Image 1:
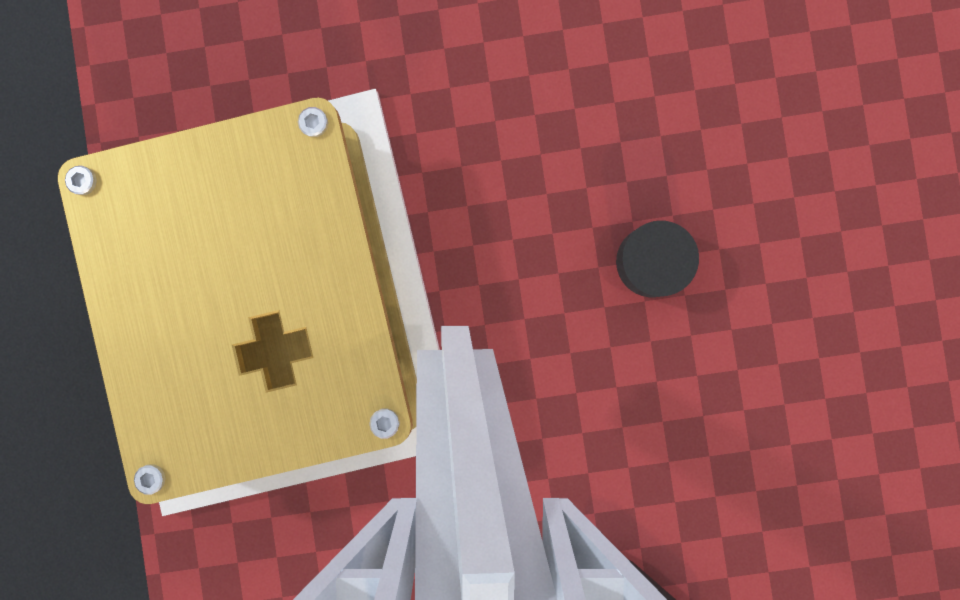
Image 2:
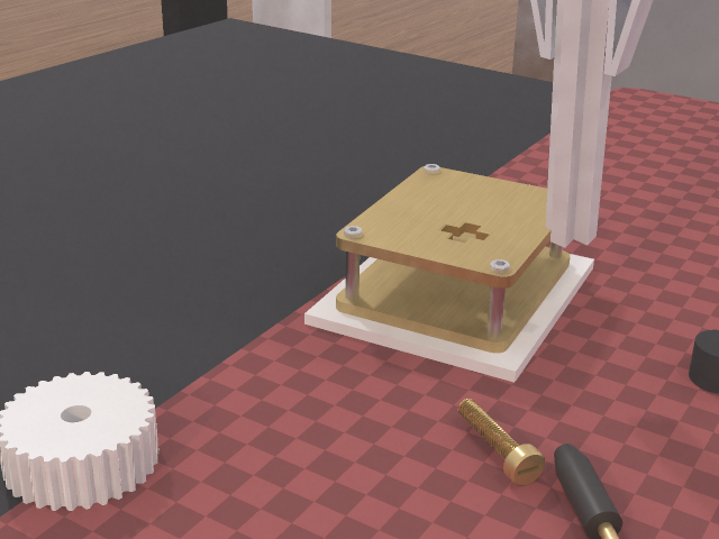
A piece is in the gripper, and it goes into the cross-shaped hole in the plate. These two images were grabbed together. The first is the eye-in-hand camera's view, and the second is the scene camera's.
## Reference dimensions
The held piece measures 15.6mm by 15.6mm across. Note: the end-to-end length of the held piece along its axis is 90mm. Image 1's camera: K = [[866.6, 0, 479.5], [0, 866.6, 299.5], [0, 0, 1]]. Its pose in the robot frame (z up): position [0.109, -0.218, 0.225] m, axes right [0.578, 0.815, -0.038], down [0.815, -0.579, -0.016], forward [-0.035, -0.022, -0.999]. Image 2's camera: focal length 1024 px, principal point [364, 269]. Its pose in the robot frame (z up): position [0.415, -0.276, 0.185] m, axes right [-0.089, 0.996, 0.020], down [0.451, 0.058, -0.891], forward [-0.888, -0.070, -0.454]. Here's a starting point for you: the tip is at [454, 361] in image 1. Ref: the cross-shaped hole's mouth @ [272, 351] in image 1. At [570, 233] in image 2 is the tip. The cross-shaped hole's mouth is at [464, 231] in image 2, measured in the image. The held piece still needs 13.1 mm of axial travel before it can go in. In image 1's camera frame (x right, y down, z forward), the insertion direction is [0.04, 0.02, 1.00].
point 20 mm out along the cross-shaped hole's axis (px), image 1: [244, 355]
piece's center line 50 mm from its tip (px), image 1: [467, 470]
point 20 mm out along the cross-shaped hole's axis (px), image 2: [468, 178]
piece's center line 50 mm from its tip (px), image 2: [580, 103]
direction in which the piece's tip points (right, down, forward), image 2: [0.08, 0.73, 0.68]
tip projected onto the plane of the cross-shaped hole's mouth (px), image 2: [566, 269]
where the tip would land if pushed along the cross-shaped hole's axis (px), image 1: [458, 357]
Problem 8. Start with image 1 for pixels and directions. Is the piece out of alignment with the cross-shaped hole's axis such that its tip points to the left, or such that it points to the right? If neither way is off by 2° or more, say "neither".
left
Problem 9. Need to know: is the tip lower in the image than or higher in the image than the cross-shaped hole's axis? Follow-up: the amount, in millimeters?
lower, 1.4 mm
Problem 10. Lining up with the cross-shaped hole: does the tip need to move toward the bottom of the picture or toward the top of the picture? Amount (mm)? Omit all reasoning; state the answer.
up, 1.4 mm
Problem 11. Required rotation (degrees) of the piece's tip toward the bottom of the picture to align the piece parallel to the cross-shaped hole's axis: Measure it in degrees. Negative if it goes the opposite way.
+16.1
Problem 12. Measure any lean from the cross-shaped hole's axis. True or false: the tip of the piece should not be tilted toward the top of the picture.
True
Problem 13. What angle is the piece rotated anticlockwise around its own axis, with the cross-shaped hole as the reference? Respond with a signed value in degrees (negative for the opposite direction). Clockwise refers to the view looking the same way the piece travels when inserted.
-13.7
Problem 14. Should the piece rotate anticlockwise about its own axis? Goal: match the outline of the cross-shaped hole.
yes
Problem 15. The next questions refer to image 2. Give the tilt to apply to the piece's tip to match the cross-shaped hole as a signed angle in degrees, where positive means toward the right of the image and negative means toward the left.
-3.0°
